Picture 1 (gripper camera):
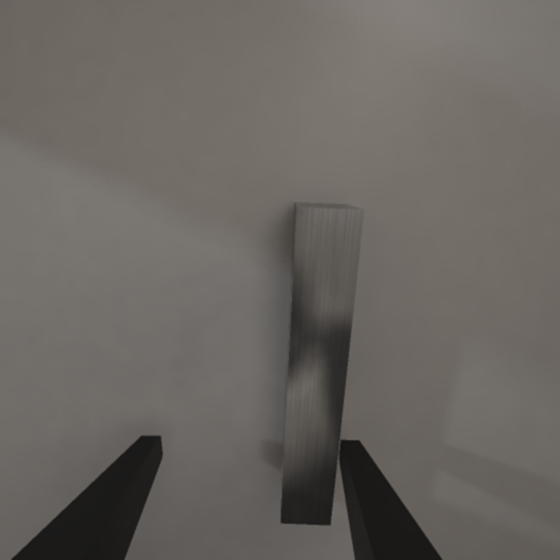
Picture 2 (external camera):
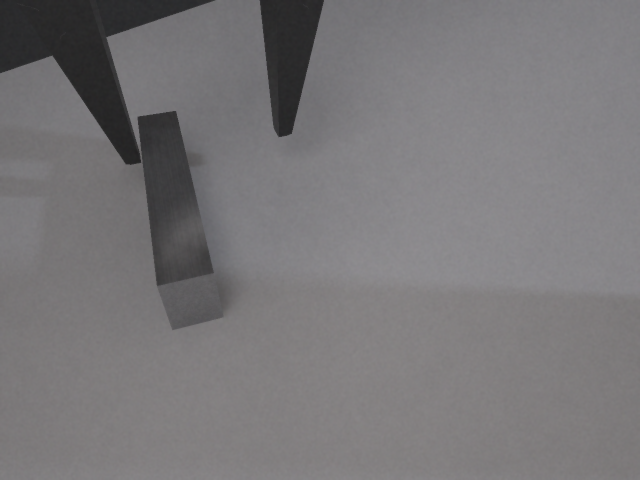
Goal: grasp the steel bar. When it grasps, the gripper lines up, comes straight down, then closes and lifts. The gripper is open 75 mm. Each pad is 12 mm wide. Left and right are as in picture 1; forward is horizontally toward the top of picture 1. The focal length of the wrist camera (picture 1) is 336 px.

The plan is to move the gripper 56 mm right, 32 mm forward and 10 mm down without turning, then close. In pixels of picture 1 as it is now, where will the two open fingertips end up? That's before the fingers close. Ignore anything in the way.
(294, 365) and (473, 368)

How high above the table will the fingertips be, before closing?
14 mm

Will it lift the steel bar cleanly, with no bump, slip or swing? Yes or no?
No
